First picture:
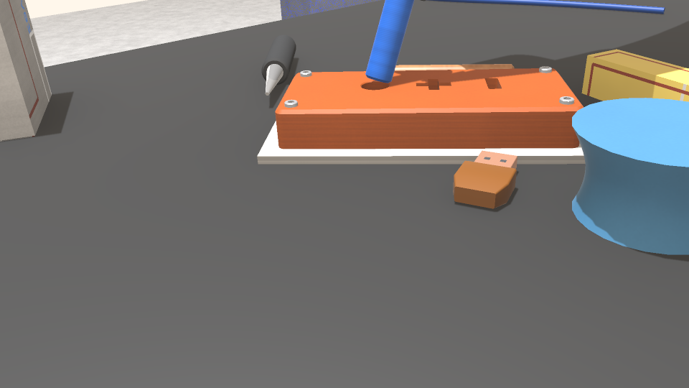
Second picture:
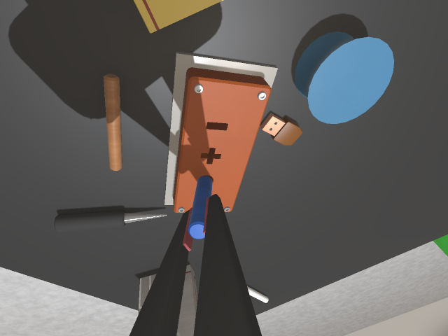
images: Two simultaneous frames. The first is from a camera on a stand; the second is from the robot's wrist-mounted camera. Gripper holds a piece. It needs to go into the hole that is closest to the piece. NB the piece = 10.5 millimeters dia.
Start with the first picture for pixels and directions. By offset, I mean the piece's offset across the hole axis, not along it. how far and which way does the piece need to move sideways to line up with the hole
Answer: 1 mm left

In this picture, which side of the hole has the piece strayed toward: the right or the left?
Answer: It has strayed toward the right.

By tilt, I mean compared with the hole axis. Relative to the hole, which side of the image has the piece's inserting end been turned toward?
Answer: Left

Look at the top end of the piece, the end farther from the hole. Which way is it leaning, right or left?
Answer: Right

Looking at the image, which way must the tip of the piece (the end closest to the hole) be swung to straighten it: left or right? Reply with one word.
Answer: right

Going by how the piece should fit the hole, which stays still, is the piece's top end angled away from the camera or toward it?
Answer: The top end is angled 13 degrees away from the camera.

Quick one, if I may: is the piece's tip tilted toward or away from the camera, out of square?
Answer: Toward

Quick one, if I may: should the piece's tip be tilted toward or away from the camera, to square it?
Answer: Away
